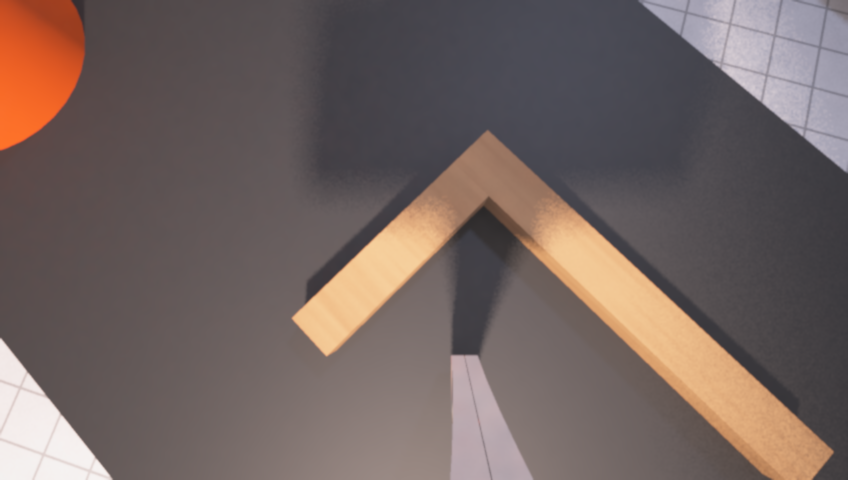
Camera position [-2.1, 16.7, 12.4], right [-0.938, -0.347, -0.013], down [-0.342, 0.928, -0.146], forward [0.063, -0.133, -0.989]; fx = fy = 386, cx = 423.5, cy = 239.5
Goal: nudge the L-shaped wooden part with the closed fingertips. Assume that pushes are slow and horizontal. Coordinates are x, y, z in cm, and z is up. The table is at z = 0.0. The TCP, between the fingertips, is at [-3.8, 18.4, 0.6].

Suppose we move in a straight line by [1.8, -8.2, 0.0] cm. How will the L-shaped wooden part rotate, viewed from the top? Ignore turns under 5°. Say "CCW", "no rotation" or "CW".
CW

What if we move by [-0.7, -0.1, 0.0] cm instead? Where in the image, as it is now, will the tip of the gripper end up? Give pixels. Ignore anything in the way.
[487, 379]

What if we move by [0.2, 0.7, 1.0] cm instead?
[452, 402]

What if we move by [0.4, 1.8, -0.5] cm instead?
[429, 421]
